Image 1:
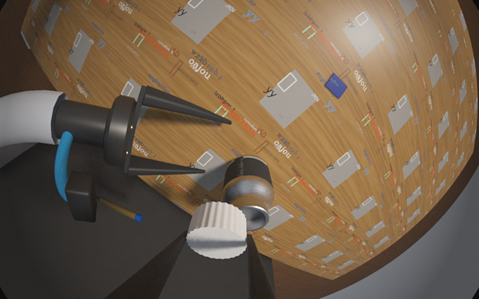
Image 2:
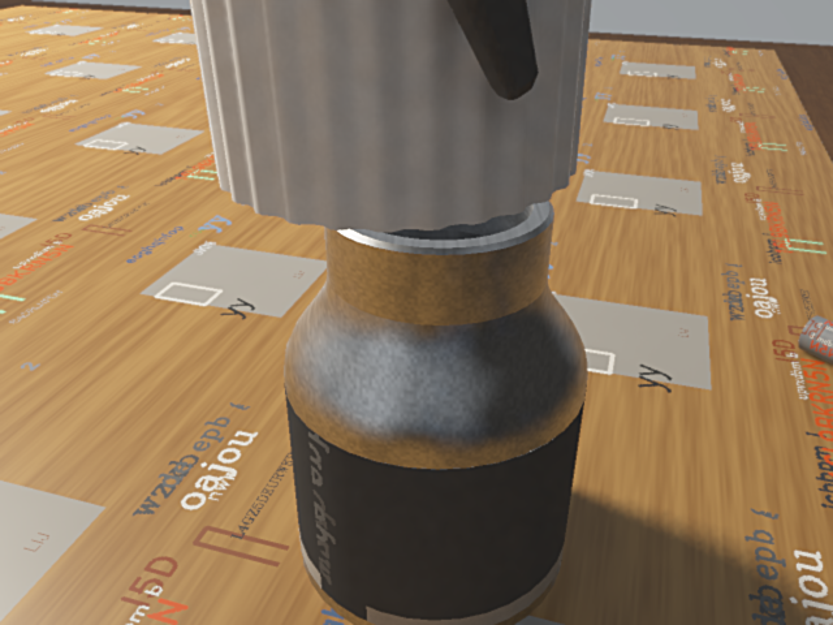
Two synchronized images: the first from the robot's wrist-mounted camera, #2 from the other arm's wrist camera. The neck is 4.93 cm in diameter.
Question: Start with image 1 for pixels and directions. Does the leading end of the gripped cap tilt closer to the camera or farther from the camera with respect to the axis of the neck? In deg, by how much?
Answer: 1° farther
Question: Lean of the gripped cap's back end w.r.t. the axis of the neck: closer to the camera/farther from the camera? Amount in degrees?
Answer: 1° closer
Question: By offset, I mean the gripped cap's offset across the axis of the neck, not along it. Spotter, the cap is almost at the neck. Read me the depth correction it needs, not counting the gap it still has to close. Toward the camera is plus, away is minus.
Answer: -24 mm
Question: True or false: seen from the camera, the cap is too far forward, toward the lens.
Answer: True
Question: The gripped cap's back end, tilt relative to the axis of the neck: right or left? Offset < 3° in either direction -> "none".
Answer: none
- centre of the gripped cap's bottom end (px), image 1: (219, 220)
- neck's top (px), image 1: (249, 220)
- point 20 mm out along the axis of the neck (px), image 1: (249, 233)
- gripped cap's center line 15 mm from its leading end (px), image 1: (217, 232)
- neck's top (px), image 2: (438, 201)
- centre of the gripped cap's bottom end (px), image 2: (397, 159)
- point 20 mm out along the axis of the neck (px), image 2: (440, 107)
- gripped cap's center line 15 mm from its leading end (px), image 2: (394, 59)
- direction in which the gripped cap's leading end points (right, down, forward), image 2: [0.02, 0.86, 0.50]
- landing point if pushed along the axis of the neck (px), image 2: (398, 288)
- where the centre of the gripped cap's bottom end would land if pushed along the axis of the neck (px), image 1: (221, 205)
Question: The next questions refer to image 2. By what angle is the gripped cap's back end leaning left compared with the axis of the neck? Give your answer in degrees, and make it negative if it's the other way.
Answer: 1
